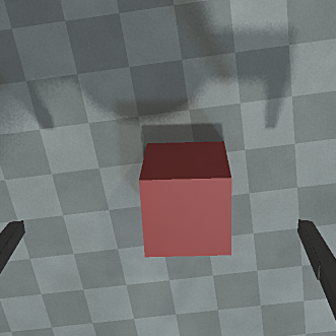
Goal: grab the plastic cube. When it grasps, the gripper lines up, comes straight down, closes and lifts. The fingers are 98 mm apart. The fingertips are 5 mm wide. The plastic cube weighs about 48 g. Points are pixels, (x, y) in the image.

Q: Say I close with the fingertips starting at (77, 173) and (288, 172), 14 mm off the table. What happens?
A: It's held firmly, and lifts cleanly.
